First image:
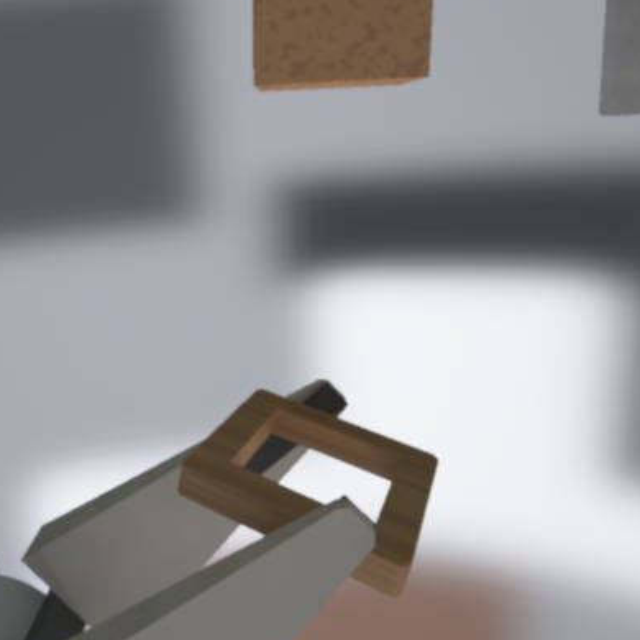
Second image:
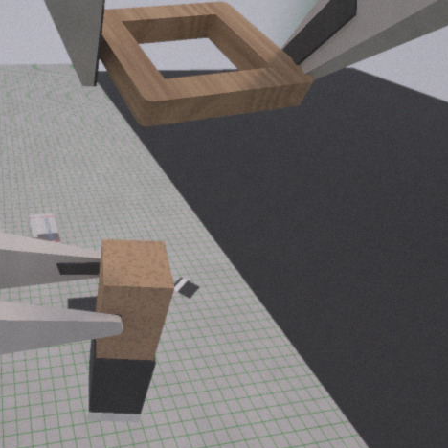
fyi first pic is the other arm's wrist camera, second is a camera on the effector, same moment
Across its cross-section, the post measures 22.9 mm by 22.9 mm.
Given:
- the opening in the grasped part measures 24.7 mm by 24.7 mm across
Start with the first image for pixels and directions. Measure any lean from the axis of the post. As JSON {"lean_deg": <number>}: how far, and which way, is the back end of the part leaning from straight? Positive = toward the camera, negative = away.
{"lean_deg": -2}

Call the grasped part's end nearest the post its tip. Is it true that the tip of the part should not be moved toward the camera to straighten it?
Yes

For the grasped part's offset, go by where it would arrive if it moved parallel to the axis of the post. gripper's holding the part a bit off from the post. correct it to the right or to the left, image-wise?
to the right

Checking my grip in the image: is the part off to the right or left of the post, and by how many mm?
Left, 1.0 mm

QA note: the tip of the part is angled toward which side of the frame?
Right

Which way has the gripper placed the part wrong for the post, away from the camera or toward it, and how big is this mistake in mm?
Away from the camera, 3.2 mm.

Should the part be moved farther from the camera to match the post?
No

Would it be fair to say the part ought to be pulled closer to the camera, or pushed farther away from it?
pulled
